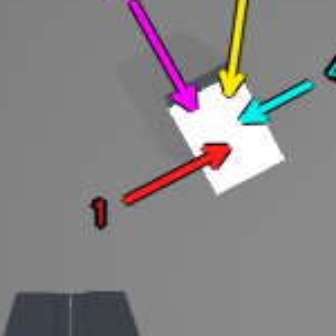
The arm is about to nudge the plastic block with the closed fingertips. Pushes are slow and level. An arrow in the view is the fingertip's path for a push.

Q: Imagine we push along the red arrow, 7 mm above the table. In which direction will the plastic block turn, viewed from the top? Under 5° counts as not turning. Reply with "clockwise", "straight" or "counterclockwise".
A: counterclockwise
